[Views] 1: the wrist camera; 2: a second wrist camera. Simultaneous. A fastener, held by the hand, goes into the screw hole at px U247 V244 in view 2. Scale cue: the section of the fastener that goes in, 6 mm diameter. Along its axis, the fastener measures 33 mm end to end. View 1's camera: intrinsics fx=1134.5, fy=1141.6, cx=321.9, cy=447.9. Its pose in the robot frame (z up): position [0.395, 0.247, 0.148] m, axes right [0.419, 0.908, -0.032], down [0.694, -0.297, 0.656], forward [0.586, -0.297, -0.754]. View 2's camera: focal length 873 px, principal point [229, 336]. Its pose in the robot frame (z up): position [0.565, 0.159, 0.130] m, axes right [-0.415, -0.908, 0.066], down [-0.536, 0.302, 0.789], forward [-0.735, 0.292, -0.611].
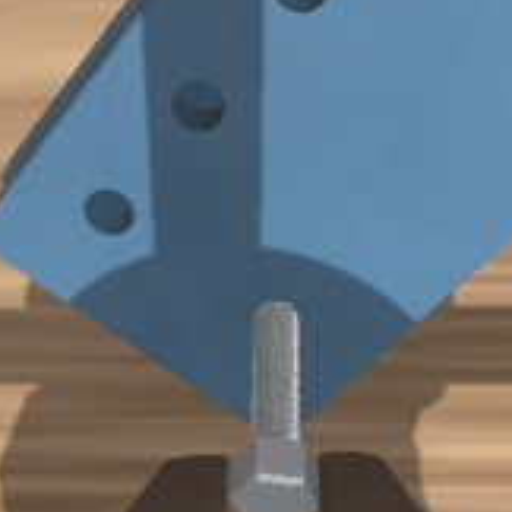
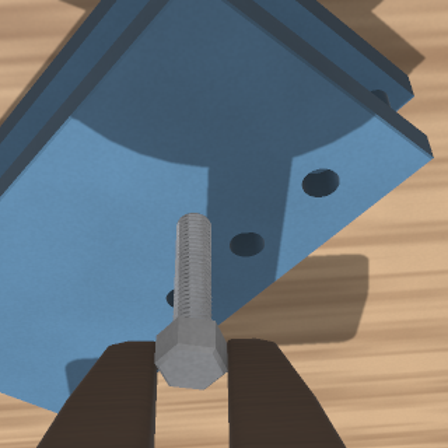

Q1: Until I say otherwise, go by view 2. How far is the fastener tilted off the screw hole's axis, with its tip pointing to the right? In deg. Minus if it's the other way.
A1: 2

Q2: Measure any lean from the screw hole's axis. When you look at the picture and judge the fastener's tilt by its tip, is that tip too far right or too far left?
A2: The tip is too far right.

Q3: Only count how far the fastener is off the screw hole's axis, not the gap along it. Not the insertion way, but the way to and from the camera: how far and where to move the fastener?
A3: 23 mm farther from the camera

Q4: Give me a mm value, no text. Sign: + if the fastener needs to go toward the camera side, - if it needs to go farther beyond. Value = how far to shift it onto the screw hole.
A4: -23

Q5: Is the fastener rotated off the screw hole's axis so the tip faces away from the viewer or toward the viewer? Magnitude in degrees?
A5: Away, 6°
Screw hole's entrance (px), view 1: [198, 106]
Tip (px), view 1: [277, 317]
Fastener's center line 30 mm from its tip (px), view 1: [274, 488]
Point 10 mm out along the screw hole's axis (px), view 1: [188, 140]
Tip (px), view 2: [193, 225]
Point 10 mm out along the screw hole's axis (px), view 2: [251, 281]
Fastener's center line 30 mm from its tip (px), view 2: [191, 356]
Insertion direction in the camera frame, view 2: [-0.07, -0.79, 0.61]
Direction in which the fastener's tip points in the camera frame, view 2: [-0.02, -0.73, 0.69]
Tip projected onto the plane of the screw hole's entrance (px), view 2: [190, 163]
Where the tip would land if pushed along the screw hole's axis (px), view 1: [284, 254]

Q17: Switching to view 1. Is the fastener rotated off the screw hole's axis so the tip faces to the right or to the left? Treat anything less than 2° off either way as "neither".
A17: Left

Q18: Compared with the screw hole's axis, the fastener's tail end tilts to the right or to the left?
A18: Right

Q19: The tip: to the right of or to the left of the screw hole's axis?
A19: Right

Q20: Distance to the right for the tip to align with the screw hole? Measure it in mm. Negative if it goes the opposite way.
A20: -15

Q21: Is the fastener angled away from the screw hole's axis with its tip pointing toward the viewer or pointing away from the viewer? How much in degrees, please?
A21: Toward, 5°

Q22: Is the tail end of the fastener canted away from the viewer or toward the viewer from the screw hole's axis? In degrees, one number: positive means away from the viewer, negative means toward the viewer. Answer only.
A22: 5
